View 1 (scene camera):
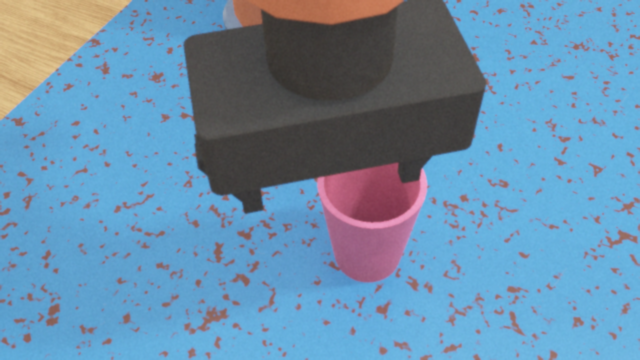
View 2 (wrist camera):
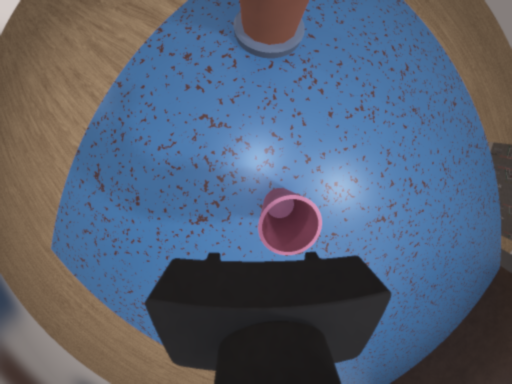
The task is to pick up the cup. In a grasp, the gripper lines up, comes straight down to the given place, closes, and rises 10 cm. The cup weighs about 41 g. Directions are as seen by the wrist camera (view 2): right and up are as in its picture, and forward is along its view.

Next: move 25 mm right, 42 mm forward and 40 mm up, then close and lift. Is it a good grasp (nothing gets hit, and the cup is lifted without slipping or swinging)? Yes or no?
Yes
